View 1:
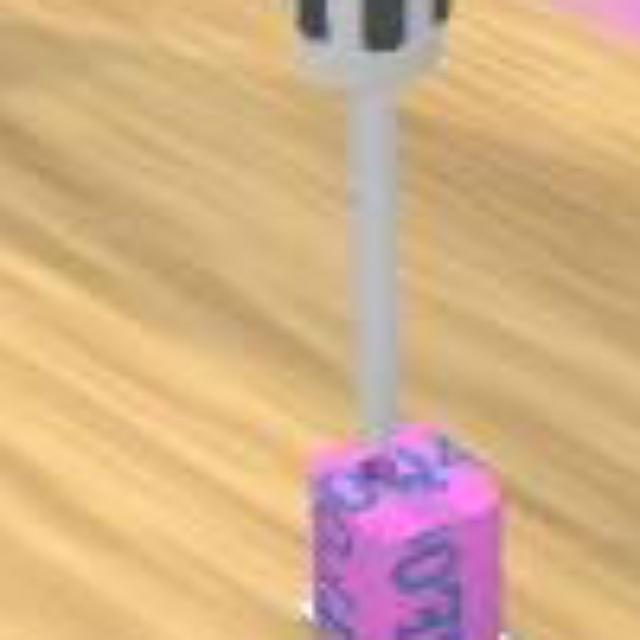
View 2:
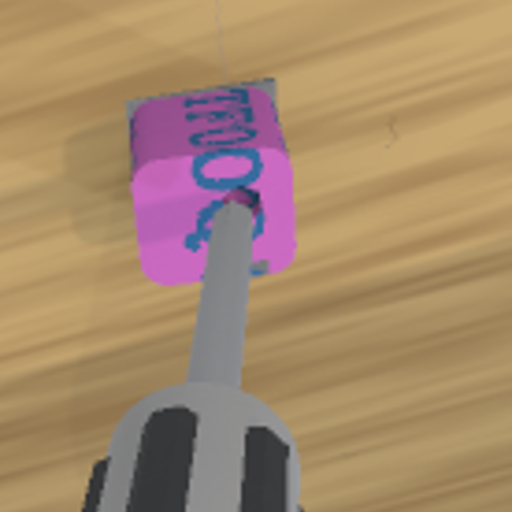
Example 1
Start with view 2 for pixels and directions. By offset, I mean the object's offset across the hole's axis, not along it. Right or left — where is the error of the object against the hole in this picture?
Left
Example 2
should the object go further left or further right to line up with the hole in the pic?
further right
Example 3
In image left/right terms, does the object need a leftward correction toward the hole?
No
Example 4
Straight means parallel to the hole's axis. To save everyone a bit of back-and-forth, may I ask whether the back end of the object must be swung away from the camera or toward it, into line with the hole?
Away
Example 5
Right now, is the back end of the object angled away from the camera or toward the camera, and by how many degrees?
Toward the camera, 5 degrees
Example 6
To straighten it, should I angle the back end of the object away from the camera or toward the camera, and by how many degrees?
Away from the camera, 5 degrees
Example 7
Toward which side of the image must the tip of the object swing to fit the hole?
Left
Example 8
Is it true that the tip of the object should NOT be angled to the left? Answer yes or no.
no
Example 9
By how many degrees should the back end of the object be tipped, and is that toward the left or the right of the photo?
6°, toward the right.
